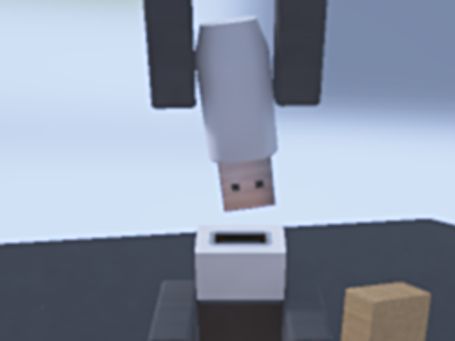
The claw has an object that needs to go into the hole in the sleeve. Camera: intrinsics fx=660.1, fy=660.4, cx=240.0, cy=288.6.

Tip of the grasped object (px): [249, 206]
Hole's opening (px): [240, 238]
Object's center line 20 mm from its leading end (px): [239, 119]
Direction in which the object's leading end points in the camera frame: [0.12, 0.87, 0.48]
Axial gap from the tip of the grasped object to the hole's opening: 0.009 m
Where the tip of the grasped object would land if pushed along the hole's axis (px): [249, 240]
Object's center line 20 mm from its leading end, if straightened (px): [250, 121]

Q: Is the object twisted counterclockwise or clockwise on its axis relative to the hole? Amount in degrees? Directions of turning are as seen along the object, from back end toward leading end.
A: 3.7 degrees counterclockwise

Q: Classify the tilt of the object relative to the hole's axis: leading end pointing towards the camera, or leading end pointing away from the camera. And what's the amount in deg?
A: 5.6 degrees towards

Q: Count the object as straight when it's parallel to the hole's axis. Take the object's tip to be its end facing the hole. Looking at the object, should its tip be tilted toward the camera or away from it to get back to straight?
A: away

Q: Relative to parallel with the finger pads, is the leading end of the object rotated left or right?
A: Right

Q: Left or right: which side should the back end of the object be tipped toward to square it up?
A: Right

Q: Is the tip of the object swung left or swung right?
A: It's swung right.

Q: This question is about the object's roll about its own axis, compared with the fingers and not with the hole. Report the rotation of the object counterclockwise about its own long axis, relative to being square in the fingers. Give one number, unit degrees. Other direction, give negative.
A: -0.3

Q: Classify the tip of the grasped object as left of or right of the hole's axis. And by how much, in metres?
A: 0.002 m right

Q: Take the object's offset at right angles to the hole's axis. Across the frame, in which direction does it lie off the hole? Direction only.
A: right
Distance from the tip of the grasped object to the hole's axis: 0.002 m
